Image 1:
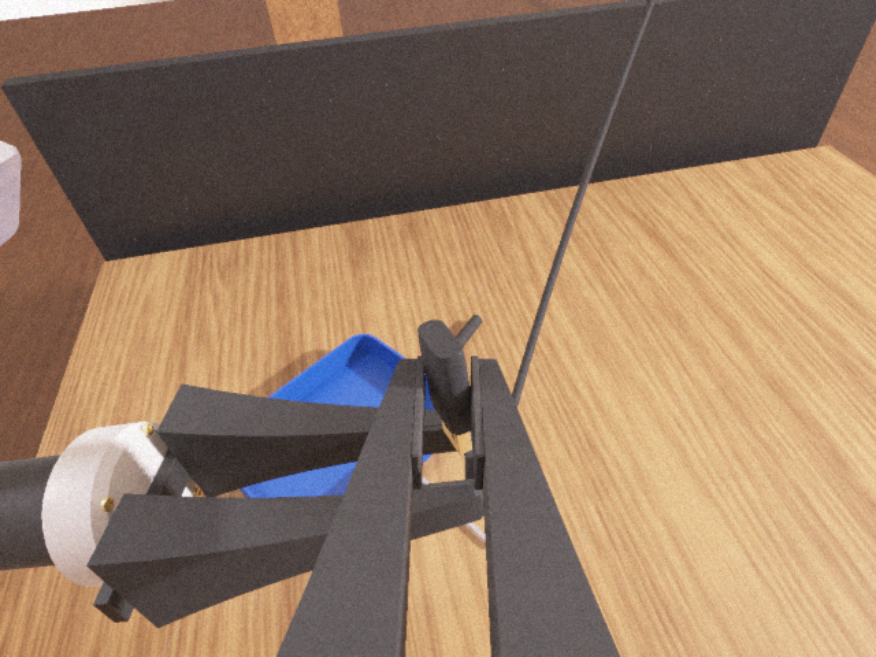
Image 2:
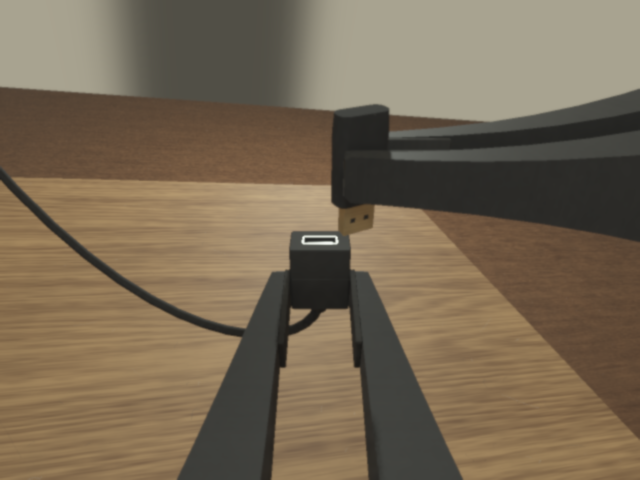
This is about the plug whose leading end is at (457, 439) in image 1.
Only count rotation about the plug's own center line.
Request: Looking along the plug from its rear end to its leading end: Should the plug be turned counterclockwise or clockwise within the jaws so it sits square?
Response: clockwise
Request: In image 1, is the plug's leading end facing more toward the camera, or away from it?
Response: away
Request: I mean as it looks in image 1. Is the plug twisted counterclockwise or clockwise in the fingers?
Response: counterclockwise
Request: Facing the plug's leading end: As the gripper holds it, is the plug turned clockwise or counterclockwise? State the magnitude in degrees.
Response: 25.6 deg clockwise
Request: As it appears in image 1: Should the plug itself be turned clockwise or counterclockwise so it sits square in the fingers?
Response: clockwise
